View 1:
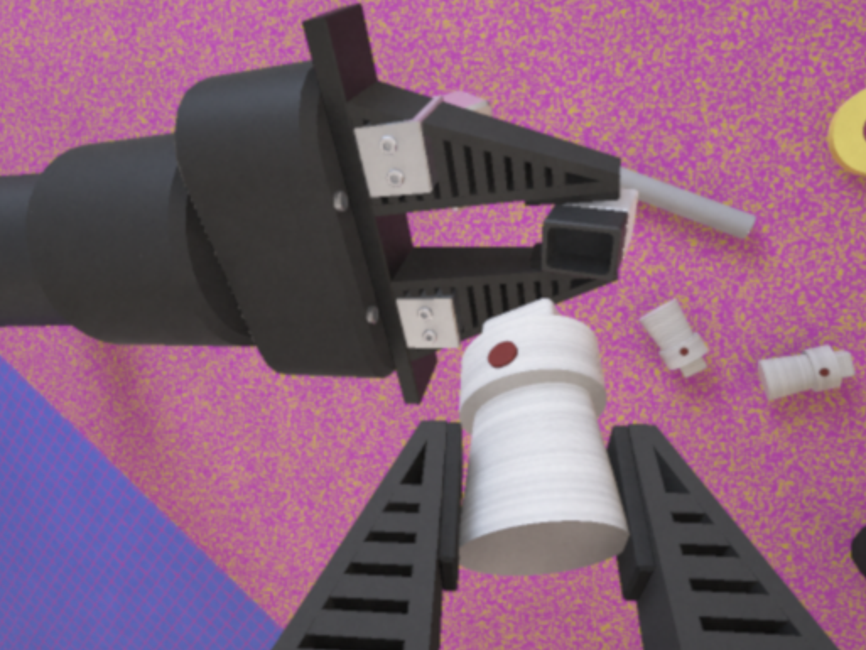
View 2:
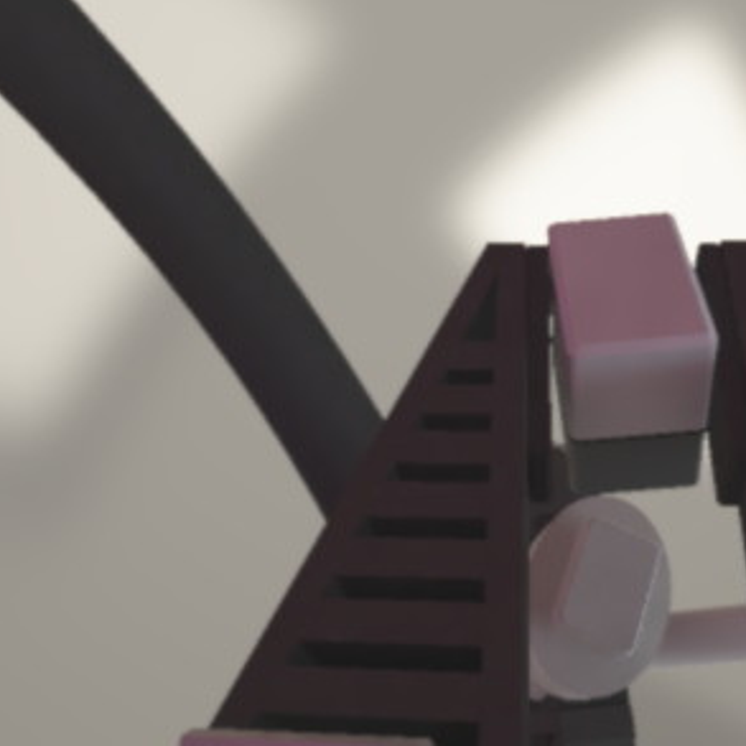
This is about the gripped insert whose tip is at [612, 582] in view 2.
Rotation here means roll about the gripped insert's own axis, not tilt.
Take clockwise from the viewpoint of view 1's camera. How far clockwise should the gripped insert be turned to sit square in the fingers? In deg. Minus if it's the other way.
28
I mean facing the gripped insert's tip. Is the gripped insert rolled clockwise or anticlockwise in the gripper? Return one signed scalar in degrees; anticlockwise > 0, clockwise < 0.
-28
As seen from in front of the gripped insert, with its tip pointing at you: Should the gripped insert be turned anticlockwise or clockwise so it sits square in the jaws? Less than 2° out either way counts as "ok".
Anticlockwise
